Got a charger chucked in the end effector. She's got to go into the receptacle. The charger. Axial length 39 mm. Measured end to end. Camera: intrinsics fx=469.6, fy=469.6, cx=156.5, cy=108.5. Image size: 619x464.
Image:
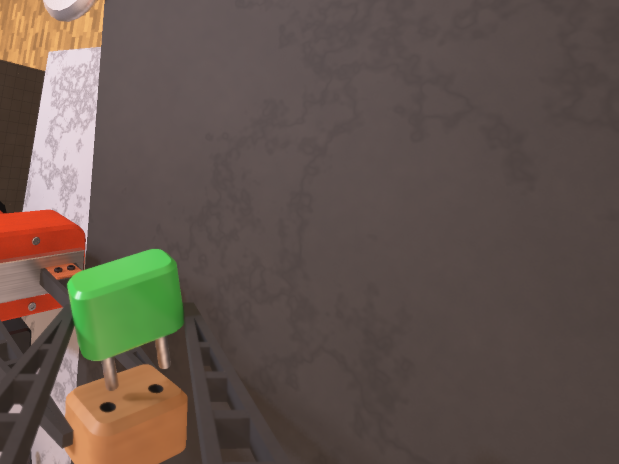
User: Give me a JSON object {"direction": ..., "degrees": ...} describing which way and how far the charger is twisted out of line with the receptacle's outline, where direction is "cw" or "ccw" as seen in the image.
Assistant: {"direction": "cw", "degrees": 14.4}

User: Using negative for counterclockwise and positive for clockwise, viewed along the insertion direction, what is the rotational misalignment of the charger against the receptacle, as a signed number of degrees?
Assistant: +14.4°

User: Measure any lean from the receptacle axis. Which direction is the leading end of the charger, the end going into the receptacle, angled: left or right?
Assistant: right

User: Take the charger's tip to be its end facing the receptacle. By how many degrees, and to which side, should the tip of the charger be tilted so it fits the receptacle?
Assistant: 10.3° to the left

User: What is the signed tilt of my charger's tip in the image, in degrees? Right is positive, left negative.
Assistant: 10.3°

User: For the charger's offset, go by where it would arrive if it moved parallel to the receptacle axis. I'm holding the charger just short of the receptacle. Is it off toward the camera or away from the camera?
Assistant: It's off away from the camera.

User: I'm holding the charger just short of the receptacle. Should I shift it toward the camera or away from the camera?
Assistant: I should shift it toward the camera.

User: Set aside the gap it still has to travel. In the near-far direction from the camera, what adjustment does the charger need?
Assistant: Move it nearer the camera.

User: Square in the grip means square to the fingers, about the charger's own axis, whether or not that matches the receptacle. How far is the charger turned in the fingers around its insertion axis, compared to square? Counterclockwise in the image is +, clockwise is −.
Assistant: 21.3°

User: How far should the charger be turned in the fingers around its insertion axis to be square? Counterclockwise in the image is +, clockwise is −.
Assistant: -21.3°

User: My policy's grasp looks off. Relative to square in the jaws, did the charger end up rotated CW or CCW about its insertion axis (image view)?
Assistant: CCW

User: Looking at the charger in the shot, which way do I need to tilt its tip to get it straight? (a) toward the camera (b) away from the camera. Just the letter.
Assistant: a

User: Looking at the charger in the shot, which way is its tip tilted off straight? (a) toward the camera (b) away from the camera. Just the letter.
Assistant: b

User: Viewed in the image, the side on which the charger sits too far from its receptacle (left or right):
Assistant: Right

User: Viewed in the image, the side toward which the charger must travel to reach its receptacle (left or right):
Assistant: Left

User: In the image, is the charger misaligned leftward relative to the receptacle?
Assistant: No
